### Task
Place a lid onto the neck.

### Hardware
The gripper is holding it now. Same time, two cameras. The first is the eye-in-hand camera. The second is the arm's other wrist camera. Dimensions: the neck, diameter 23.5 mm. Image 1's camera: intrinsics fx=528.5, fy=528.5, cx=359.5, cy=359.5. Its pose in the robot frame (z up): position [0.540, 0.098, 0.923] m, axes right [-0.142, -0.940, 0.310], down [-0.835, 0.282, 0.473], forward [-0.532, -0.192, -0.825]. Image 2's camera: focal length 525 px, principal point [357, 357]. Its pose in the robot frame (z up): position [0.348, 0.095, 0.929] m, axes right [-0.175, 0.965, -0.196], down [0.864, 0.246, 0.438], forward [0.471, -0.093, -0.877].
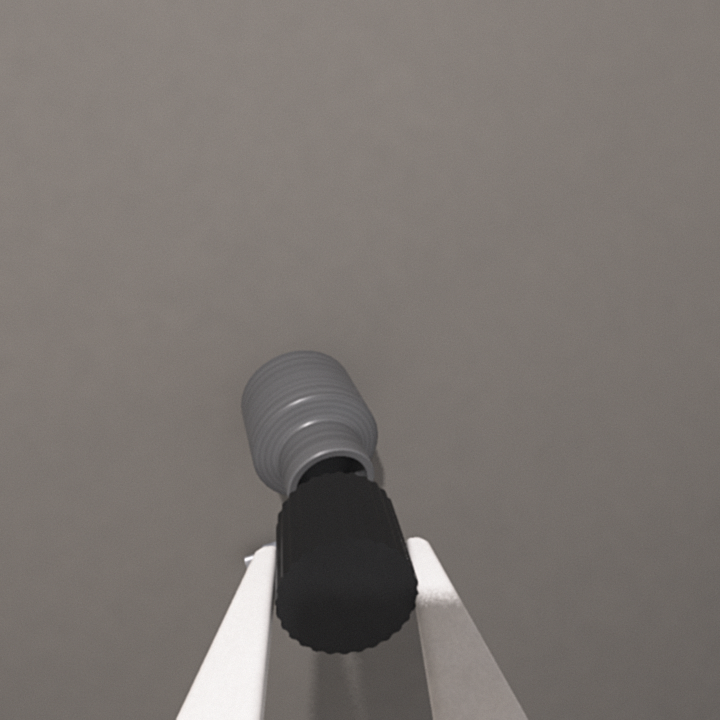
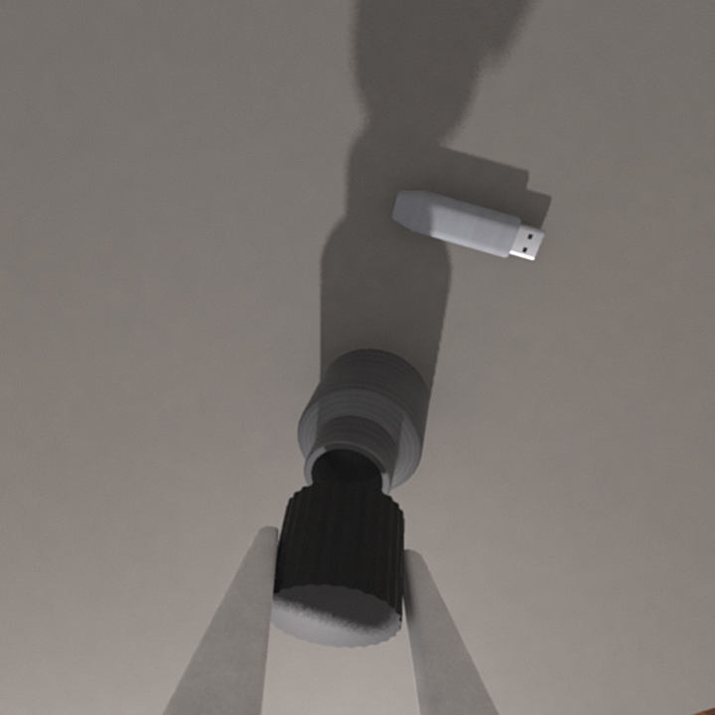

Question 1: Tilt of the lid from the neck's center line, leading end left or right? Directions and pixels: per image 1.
right
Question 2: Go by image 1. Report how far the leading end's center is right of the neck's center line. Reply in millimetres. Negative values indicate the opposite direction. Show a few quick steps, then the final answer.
Leading end at [336, 524], neck at [332, 485]
Gap along the axis ≈ 12.7 mm
Pushed straight on, it lands at [323, 488]
Its miss has a component of 9.7 px left
Scale that way ≈ 3.89 px/mm
Offset = 9.7 / 3.89 = 2.5 mm
=> -2.5
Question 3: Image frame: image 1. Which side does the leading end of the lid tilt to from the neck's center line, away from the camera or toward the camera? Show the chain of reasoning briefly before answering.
If it were straight, the lid would be seen about 49° from end-on
It's seen about 36° from end-on
Its back end leans 49 - 36 = 13° toward the camera, so its leading end points away from the camera
=> away
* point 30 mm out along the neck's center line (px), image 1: [370, 579]
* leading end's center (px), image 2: [345, 516]
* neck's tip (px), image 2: [346, 479]
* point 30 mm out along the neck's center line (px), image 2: [316, 570]
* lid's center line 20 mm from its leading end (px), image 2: [334, 599]
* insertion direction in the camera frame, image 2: [0.20, -0.44, 0.88]
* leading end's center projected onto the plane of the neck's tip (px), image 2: [355, 482]
